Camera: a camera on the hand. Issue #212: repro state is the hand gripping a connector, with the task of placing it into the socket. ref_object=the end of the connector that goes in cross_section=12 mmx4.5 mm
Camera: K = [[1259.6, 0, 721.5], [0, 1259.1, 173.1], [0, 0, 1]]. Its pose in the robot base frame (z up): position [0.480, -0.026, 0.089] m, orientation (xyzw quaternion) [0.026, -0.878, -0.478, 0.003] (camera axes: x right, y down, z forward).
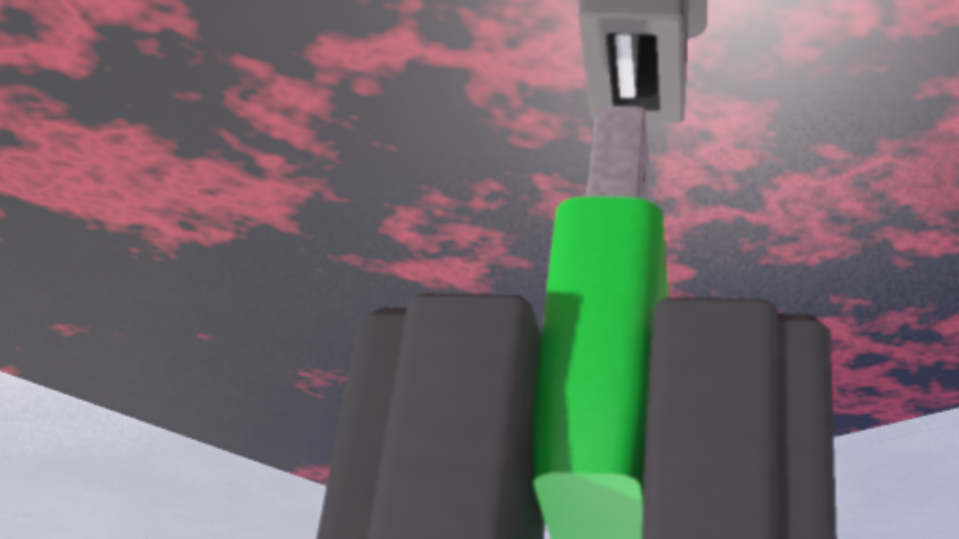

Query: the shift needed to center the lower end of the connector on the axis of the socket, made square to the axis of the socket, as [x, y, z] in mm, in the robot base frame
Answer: [-0.5, -1.1, 0.0]
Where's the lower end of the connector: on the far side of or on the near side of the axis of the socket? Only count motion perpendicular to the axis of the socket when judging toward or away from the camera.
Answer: far side
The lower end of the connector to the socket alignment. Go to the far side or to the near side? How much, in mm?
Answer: near side, 1 mm
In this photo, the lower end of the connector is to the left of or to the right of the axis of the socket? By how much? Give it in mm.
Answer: 0 mm
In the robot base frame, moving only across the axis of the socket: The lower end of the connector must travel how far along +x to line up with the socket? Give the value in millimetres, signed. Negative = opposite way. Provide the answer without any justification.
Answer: 0
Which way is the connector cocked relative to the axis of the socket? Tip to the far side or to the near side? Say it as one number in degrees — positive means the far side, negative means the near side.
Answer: 4
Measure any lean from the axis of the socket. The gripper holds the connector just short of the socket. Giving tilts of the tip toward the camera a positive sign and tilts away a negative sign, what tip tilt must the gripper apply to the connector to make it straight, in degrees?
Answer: +4°
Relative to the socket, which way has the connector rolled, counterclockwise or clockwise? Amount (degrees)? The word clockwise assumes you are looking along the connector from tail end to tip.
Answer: counterclockwise, 1°
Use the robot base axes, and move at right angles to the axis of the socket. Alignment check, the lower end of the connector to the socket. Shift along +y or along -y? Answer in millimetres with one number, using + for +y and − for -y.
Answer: -1
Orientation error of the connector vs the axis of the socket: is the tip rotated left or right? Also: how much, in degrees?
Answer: 0°
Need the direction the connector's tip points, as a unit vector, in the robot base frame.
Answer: [0.00, 0.07, -1.00]
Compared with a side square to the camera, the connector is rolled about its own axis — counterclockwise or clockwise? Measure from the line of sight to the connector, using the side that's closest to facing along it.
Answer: counterclockwise
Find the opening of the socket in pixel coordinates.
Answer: [634, 73]
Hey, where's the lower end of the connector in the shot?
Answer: [624, 146]
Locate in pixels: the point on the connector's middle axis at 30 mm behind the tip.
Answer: [599, 440]
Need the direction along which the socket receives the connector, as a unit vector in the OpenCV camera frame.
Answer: [0.02, -0.84, 0.54]
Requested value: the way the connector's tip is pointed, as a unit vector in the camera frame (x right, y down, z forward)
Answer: [0.02, -0.80, 0.61]
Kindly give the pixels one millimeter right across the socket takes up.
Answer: 10.4
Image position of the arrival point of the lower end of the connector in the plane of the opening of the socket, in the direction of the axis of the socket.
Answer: [629, 80]
